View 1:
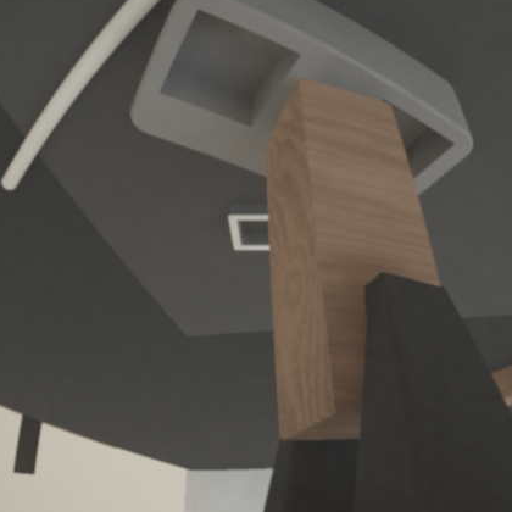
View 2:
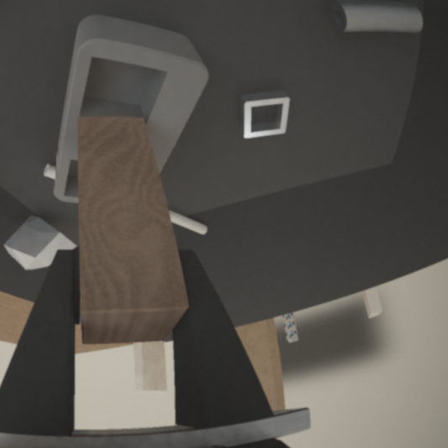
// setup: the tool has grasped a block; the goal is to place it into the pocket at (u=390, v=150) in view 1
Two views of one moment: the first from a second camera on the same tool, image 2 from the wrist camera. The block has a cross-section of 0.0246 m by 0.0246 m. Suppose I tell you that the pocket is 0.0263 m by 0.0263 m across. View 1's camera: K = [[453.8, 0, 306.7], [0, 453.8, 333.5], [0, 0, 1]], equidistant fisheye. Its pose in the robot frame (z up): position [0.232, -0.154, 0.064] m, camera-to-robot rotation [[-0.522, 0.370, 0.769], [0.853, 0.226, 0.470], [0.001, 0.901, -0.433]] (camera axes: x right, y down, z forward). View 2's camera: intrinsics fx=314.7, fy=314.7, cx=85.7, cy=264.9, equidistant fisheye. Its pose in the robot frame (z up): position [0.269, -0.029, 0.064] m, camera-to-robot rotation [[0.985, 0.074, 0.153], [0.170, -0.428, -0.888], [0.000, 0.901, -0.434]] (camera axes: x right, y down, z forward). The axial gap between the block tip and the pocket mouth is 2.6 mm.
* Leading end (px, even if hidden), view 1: [325, 123]
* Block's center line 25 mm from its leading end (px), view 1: [337, 196]
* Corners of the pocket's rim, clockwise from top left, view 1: [383, 98], [455, 143], [396, 194], [326, 160]
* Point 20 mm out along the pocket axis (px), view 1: [399, 202]
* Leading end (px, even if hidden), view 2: [109, 141]
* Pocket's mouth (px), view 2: [121, 94]
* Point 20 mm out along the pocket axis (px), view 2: [126, 128]
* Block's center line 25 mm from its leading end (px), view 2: [114, 184]
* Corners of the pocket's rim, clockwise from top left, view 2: [91, 56], [167, 72], [145, 126], [79, 116]
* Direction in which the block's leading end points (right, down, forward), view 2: [-0.03, -0.86, 0.52]
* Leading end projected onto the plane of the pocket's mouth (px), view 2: [108, 137]
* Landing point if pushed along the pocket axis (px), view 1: [325, 117]
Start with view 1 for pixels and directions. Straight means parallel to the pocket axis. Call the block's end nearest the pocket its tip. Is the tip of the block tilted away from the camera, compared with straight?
No
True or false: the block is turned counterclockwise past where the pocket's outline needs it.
True
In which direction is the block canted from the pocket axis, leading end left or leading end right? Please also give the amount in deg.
4° left
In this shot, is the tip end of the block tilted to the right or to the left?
It's tilted to the left.
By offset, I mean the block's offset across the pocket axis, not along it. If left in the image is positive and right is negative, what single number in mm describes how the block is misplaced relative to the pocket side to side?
+16.5 mm
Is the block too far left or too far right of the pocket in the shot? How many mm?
Left, 16.5 mm
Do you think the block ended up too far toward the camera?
Yes
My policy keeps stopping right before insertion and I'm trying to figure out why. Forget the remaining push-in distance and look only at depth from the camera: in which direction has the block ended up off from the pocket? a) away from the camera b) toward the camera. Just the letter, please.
b
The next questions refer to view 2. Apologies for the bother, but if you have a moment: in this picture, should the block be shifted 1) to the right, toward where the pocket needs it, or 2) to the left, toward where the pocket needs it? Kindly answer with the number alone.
1
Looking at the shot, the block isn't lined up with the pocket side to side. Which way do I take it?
Right
